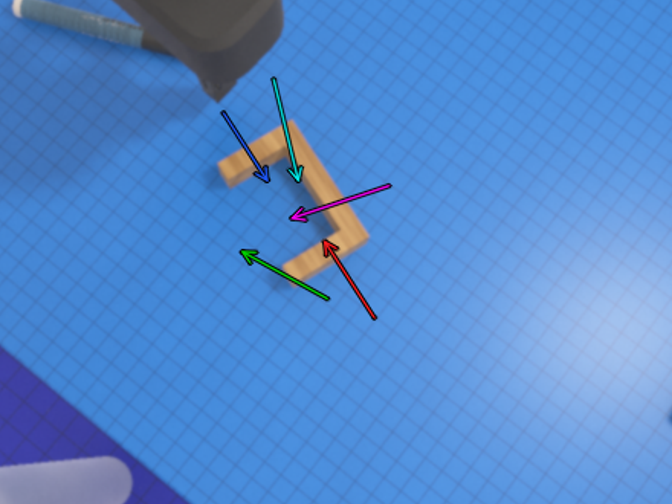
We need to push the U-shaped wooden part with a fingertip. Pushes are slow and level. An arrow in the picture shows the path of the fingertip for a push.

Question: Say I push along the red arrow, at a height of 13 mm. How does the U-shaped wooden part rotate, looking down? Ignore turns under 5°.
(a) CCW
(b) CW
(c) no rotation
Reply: c
